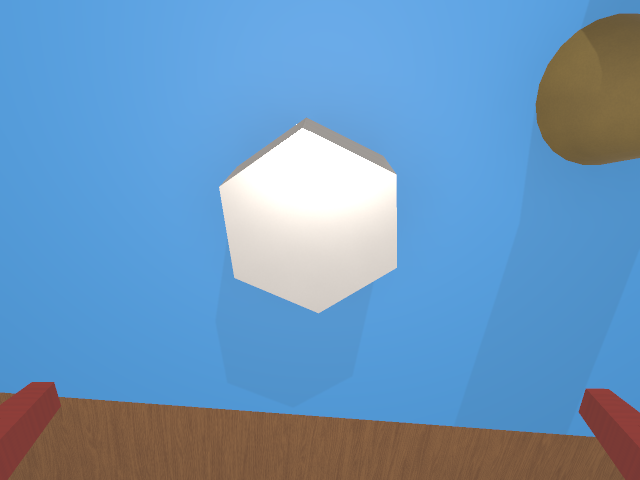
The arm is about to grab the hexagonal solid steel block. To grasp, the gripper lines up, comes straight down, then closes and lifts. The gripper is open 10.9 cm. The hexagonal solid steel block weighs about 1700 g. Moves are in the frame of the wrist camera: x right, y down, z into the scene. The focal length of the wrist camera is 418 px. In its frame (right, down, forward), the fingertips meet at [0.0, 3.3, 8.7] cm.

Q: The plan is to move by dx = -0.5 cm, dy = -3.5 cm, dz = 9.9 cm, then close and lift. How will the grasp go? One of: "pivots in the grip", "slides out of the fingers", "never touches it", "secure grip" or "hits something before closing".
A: never touches it

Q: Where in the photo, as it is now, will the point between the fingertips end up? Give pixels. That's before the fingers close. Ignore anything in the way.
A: [309, 235]

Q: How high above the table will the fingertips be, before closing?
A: 4.8 cm

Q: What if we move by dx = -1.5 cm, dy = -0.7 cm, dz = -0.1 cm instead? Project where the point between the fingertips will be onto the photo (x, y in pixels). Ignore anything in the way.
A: [245, 367]

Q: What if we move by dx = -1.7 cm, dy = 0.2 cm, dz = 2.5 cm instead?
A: [257, 367]

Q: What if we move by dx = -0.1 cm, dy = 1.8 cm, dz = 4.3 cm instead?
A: [317, 403]
